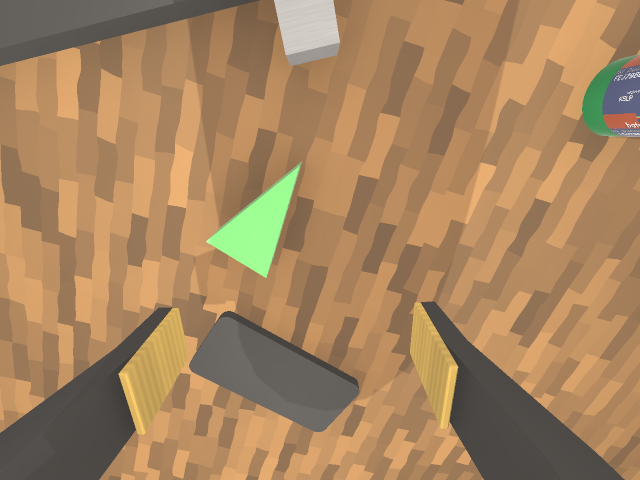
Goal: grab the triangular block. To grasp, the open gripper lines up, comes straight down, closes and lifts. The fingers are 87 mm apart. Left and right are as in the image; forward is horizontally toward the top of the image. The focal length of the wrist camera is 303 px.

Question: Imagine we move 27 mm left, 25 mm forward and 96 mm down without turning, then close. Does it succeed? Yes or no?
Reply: Yes

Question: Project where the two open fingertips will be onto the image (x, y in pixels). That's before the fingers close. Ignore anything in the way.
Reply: [198, 208] and [331, 205]

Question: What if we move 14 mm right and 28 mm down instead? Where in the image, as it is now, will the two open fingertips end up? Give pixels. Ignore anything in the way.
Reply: [239, 295] and [424, 291]

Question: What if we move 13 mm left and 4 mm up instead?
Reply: [145, 339] and [380, 334]

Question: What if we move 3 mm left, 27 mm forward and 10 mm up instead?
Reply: [149, 282] and [419, 276]

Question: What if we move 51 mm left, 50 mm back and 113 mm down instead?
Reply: [188, 295] and [298, 293]

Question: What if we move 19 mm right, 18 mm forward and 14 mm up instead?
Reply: [216, 313] and [488, 307]

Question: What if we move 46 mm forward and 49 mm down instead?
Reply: [212, 188] and [392, 184]

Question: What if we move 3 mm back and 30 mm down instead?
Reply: [211, 298] and [393, 294]
